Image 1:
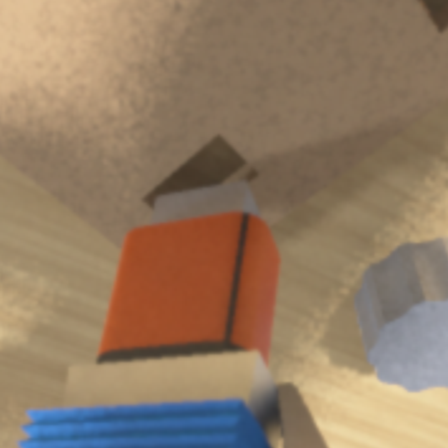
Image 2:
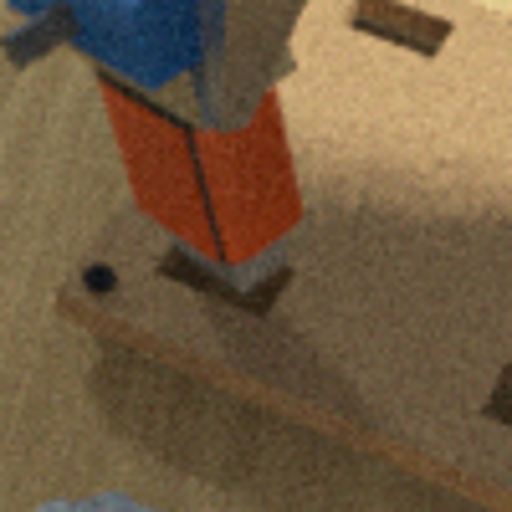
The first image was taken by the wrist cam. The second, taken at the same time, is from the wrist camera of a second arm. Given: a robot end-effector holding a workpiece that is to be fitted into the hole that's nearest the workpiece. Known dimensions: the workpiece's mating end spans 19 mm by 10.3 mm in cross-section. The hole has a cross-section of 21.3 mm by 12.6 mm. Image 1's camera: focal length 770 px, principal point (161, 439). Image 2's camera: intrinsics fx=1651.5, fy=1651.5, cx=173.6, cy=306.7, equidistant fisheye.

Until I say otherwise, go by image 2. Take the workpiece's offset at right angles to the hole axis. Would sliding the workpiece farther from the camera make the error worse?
No

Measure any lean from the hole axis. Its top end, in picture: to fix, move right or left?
right

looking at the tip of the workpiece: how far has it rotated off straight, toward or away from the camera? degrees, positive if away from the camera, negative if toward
-5°

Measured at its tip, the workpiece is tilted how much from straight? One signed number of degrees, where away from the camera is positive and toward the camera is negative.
-5°

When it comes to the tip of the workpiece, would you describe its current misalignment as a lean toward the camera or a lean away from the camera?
Toward

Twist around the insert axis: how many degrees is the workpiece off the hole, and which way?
22°, clockwise

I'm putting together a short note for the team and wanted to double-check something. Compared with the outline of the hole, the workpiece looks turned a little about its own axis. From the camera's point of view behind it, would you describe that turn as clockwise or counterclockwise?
Clockwise

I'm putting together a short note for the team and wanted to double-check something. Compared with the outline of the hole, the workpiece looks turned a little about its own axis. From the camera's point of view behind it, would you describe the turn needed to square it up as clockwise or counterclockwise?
Counterclockwise

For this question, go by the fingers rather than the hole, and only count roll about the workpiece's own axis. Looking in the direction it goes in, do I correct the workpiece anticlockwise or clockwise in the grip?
clockwise
